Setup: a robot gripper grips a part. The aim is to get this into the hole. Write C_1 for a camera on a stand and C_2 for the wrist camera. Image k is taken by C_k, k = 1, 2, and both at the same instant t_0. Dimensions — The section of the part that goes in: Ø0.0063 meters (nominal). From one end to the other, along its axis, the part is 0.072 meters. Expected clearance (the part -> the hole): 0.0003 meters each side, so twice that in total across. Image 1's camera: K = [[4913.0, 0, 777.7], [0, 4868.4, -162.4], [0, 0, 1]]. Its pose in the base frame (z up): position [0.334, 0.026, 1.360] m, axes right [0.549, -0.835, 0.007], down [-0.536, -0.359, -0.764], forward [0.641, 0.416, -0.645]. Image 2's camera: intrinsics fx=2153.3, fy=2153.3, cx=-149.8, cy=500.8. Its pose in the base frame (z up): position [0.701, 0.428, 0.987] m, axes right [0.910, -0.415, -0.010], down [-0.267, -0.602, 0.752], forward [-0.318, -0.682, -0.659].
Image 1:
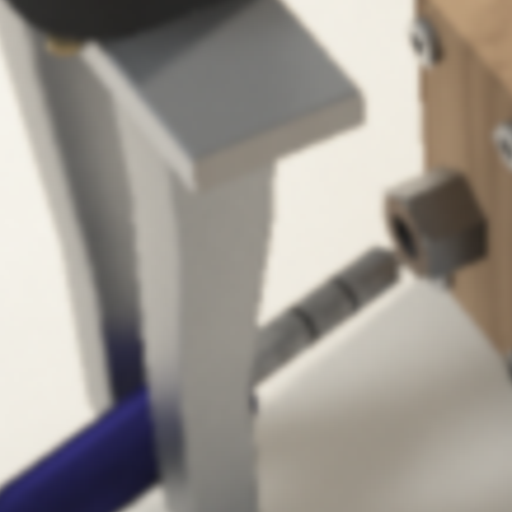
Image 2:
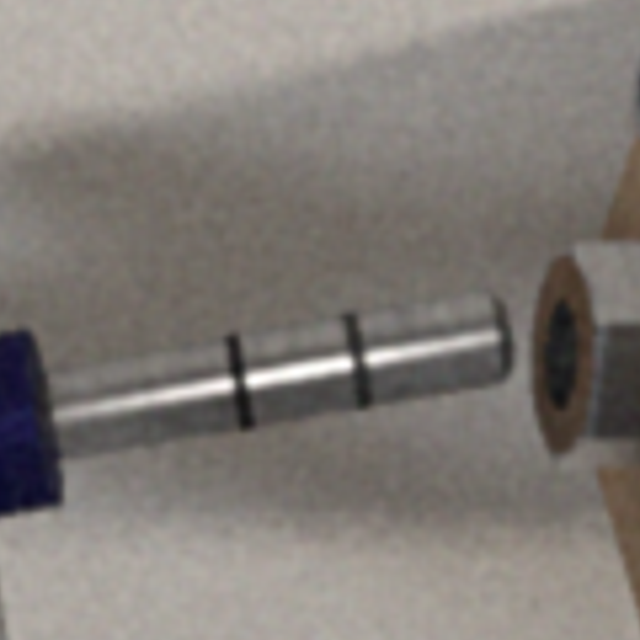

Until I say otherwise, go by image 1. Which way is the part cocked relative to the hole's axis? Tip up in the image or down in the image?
up
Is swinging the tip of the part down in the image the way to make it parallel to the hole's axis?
yes
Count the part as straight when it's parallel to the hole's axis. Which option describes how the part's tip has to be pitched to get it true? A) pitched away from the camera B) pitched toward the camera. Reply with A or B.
B
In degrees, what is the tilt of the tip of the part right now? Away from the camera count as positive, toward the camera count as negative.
+10°
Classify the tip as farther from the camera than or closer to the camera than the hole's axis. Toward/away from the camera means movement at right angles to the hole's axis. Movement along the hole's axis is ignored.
farther
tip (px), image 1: (391, 260)
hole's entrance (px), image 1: (404, 236)
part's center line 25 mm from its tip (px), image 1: (254, 359)
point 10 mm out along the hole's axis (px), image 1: (339, 264)
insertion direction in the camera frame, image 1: [0.84, -0.34, 0.41]
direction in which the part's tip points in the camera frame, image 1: [0.67, -0.47, 0.57]
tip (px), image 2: (508, 333)
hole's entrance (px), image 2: (561, 355)
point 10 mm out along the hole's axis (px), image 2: (401, 355)
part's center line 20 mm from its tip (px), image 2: (194, 390)
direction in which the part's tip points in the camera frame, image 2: [0.96, -0.17, -0.21]
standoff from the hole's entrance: 3 mm
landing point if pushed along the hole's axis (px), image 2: (550, 333)
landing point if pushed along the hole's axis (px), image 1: (408, 253)
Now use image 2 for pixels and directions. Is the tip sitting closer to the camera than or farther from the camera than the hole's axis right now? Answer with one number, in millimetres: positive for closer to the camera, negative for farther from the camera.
-2
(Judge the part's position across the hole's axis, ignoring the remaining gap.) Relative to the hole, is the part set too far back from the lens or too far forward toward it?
Too far back from the lens, 2 mm.
